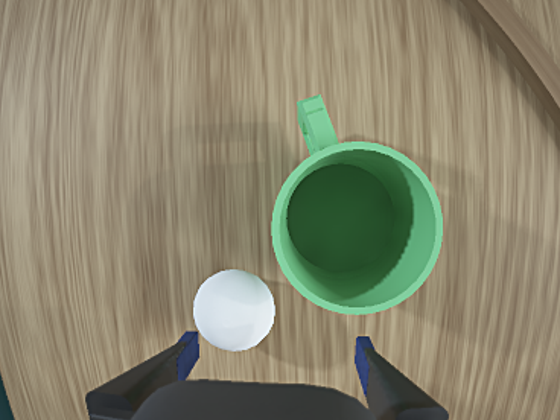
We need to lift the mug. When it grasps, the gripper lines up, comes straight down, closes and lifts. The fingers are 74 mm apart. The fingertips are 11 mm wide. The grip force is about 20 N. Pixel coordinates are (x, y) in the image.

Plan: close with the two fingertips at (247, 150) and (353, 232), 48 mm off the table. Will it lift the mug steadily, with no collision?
Yes.
